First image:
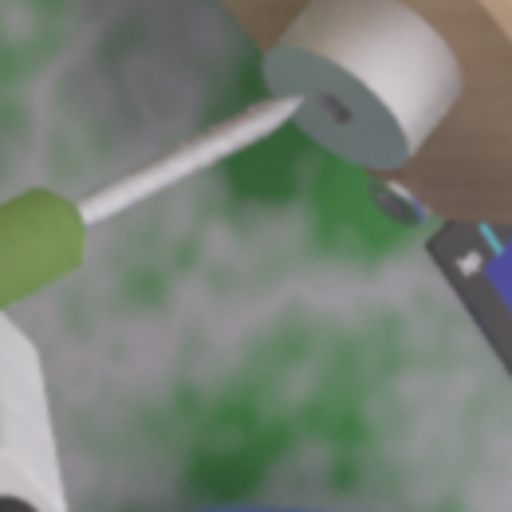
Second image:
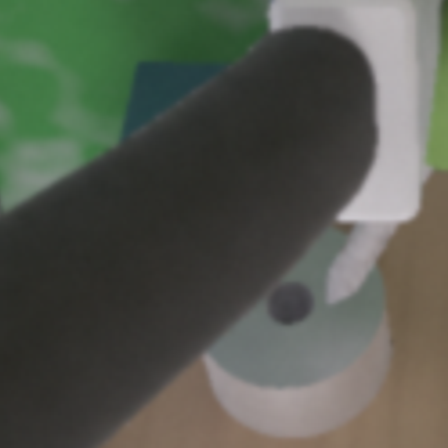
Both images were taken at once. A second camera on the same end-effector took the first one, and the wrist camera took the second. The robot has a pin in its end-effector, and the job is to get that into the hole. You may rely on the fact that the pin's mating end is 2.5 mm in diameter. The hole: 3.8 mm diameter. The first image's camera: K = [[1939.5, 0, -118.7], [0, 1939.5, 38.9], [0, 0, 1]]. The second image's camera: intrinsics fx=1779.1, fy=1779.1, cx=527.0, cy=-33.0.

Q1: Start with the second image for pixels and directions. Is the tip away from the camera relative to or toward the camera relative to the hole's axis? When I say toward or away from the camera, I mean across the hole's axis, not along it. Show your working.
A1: The second image: tip at (330, 302), hole at (289, 302)
The first image: tip at (303, 97), hole at (334, 108)
Let g be the gap along the axis, d the offset away from the second image's camera, and s the offset to the right in the second image
s ≈ 3.0 mm
In the second image it looks -0.6 mm out along the axis: 0.51 g + 0.86 d - 0.02 s = -0.6
In the first image it looks 0.8 mm out along the axis: 0.9 g + 0.43 d - 0.08 s = 0.8
Solving: g = 2.0 mm, d = -1.8 mm
So: toward
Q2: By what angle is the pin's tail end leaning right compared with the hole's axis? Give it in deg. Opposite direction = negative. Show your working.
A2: Tip at (330, 302)
20 mm back along its center line: (411, 167)
If it were straight, that would be at (304, 148)
The difference has a component of 101.2 px right
At about 15.08 px/mm, that's 101.2 / 15.08 = 6.7 mm
Its tail end leans asin(6.7 / 20) = 20° that way, so its tip points left
So: 20
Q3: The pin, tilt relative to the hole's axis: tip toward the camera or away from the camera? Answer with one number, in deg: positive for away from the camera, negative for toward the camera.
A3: 7
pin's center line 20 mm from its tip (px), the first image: (114, 197)
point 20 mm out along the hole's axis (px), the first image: (191, 281)
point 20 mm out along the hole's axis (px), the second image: (260, 152)
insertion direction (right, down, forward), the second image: [0.00, 0.65, 0.76]
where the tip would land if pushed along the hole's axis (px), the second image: (332, 316)
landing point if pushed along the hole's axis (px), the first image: (318, 79)
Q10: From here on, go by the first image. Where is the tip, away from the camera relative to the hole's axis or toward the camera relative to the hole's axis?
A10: toward
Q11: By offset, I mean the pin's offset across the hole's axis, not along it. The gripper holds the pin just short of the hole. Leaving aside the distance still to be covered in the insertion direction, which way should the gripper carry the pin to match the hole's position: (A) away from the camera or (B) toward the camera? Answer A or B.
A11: A
